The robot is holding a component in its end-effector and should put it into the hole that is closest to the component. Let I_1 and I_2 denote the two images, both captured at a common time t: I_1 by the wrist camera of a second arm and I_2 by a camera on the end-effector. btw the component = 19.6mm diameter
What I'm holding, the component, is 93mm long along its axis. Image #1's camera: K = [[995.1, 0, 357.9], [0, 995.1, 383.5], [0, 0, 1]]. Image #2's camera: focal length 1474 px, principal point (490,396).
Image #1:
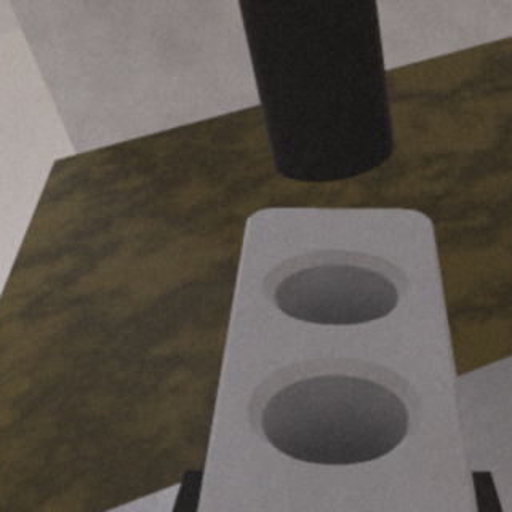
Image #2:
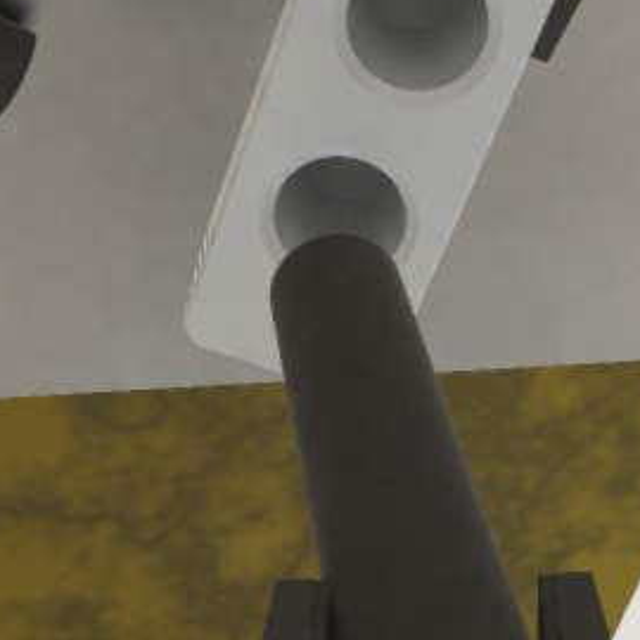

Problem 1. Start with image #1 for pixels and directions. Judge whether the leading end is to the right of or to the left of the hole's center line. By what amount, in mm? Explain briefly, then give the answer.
Leading end at (333,151), hole at (336,285)
Gap along the axis ≈ 24.5 mm
Pushed straight in, it lands at (333,285)
Its miss has a component of 3.2 px left
Scale that way ≈ 5.77 px/mm
Offset = 3.2 / 5.77 = 0.6 mm
Final answer: Left, 0.6 mm
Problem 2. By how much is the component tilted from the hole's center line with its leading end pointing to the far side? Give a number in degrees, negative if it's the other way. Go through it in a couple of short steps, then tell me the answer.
Leading end at (333,151)
20 mm back along its center line: (312,27)
If it were straight, that would be at (333,23)
The difference has a component of 2.3 px to the near side
At about 2.05 px/mm, that's 2.3 / 2.05 = 1.1 mm
Its tail end leans asin(1.1 / 20) = 3° that way, so its leading end points to the far side
Final answer: 3
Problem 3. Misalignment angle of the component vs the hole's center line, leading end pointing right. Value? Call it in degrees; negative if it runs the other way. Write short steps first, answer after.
Leading end at (333,151)
20 mm back along its center line: (312,27)
If it were straight, that would be at (333,23)
The difference has a component of 21.4 px left
At about 6.83 px/mm, that's 21.4 / 6.83 = 3.1 mm
Its tail end leans asin(3.1 / 20) = 9° that way, so its leading end points right
Final answer: 9
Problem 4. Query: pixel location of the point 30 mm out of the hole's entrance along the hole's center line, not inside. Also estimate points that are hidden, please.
(337,118)
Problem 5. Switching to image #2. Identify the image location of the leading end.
(336,294)
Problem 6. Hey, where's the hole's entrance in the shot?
(339,223)
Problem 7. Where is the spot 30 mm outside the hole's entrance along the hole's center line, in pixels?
(330,311)
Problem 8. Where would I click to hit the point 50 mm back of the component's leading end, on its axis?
(388,487)
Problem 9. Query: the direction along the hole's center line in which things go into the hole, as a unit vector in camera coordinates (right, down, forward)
[-0.05, -0.52, 0.85]
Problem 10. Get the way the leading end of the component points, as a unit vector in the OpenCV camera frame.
[-0.21, -0.52, 0.83]
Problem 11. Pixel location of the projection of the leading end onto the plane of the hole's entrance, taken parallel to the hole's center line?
(343,224)
